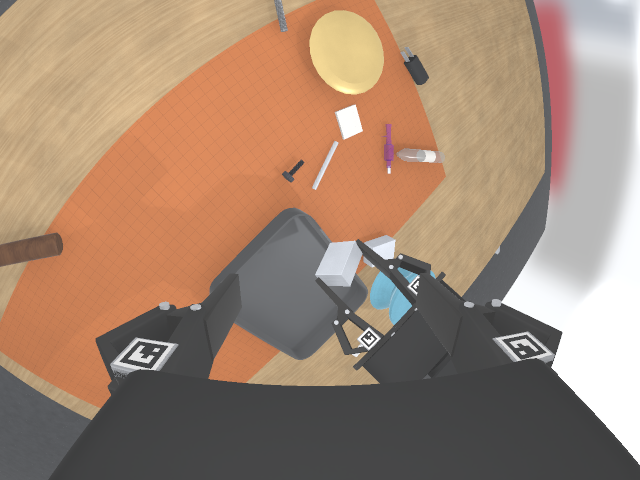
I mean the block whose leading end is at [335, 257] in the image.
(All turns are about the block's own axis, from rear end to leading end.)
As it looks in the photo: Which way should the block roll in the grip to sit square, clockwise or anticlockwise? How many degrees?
clockwise, 31 deg
